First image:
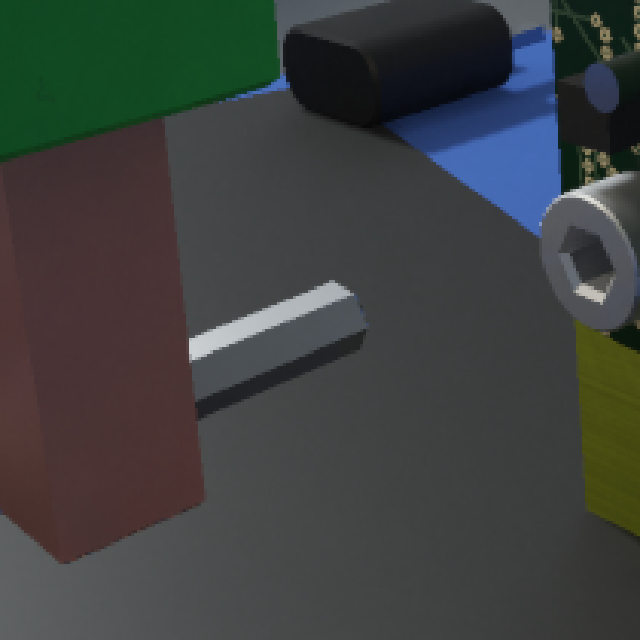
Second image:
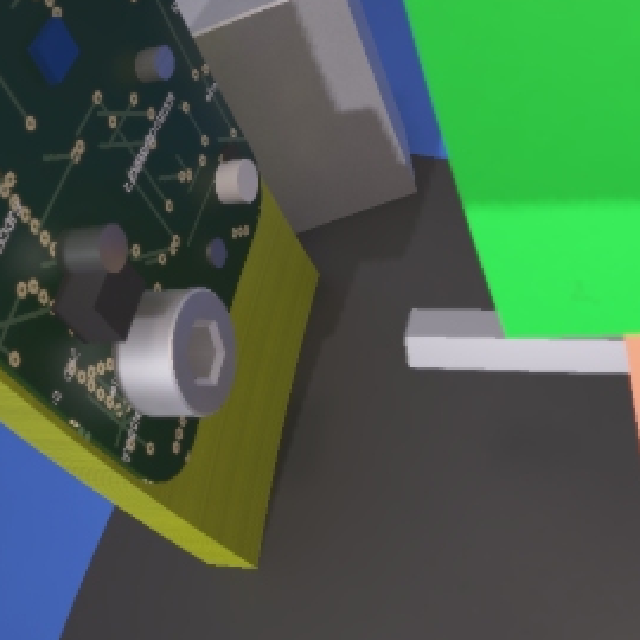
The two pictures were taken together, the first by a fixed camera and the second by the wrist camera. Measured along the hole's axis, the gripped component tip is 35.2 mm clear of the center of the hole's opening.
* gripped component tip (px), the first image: [350, 313]
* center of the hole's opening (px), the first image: [586, 263]
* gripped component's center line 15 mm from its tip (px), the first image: [236, 361]
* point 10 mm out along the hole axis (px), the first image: [527, 288]
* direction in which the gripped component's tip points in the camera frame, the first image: [0.73, -0.31, 0.60]
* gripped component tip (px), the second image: [412, 339]
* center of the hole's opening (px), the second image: [206, 352]
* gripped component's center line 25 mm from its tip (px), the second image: [606, 343]
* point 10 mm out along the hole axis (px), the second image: [262, 351]
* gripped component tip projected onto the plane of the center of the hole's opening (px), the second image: [187, 344]
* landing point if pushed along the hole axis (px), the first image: [576, 225]
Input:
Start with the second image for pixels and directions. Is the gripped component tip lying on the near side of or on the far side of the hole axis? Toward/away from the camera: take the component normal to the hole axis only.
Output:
near side
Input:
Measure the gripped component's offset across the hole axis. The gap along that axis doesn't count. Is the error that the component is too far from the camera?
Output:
No
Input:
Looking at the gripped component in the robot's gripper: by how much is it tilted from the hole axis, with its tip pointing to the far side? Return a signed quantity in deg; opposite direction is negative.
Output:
-1
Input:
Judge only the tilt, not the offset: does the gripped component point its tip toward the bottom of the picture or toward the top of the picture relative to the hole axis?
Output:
up
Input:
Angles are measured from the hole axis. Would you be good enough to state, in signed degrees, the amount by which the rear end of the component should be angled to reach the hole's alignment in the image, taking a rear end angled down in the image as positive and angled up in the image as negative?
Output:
-3°
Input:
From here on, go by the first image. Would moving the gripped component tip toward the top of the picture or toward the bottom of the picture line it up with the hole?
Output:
down
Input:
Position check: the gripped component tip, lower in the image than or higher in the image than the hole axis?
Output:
higher
